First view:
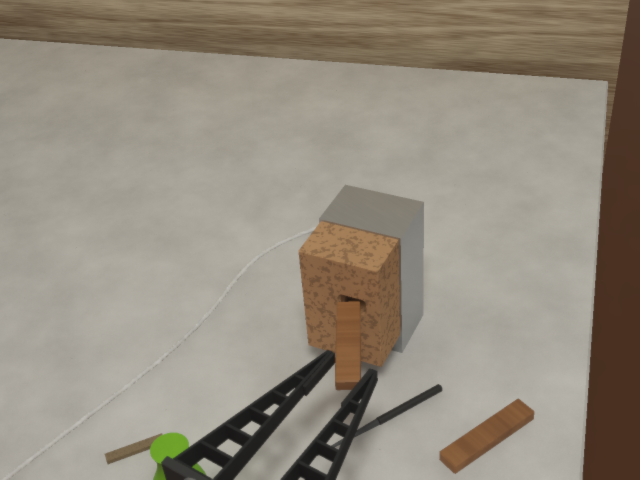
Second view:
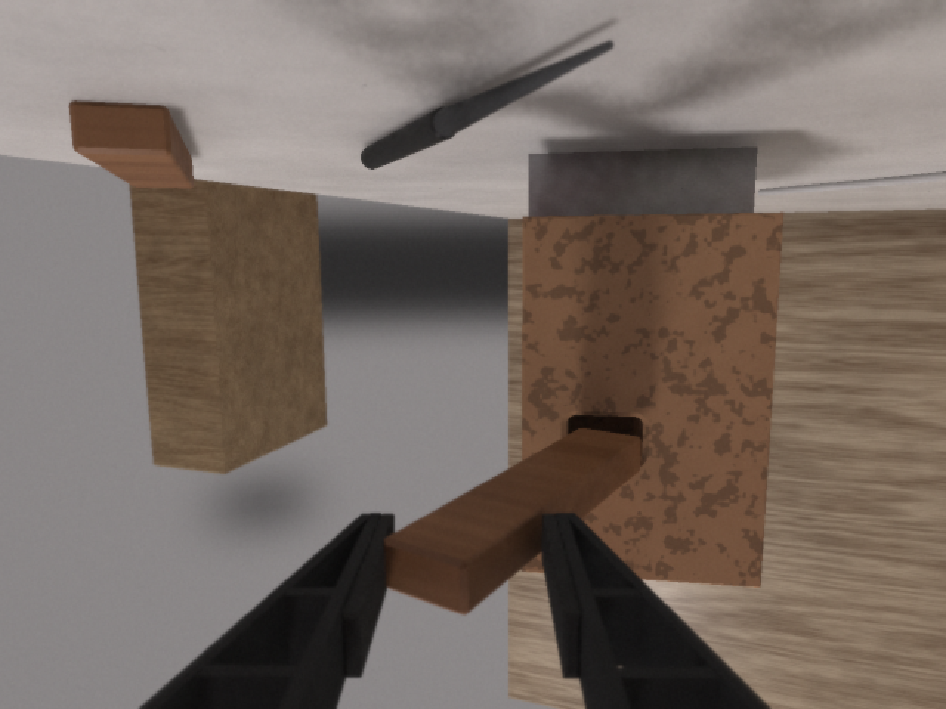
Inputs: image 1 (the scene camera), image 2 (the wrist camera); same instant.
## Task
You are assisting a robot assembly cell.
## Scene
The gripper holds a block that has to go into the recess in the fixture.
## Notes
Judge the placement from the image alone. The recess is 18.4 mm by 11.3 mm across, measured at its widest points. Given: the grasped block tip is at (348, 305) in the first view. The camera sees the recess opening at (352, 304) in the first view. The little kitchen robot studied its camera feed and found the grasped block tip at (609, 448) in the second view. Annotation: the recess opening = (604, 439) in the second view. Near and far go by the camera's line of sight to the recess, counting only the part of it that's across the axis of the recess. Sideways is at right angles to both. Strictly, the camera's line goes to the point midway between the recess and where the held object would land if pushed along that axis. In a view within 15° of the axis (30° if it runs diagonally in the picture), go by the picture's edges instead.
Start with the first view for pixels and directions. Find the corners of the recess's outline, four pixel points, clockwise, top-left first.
(339, 295), (364, 302), (364, 314), (340, 307)

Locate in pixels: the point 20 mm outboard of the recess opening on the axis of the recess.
(339, 323)

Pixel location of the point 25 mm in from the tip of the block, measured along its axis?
(348, 331)

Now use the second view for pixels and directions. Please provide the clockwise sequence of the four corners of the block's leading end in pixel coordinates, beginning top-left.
(582, 430), (638, 439), (637, 468), (582, 458)

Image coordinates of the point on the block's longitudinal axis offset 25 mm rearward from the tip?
(563, 480)

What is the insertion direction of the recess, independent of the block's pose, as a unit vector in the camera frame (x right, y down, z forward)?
[0.16, -0.16, 0.97]

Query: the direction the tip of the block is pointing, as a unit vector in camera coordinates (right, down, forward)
[0.55, -0.15, 0.82]

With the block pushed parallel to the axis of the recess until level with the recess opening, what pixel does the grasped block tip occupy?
(609, 445)

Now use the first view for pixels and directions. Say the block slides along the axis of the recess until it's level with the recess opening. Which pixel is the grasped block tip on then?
(350, 302)

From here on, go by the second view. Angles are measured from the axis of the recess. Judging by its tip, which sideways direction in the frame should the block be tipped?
Left

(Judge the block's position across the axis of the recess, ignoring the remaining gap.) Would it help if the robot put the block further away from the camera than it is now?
No

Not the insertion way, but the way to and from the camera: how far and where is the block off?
1.5 mm too far from the camera

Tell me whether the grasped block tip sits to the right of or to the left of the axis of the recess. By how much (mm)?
right, 1.0 mm

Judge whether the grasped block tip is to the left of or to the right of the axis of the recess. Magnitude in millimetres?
right, 1.0 mm

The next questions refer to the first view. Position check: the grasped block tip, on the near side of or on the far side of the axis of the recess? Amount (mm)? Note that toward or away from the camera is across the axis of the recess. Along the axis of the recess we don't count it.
near side, 0.7 mm

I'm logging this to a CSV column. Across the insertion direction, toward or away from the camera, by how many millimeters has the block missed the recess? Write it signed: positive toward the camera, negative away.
0.7

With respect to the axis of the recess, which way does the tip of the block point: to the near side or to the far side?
far side

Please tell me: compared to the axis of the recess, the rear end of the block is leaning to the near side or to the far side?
near side
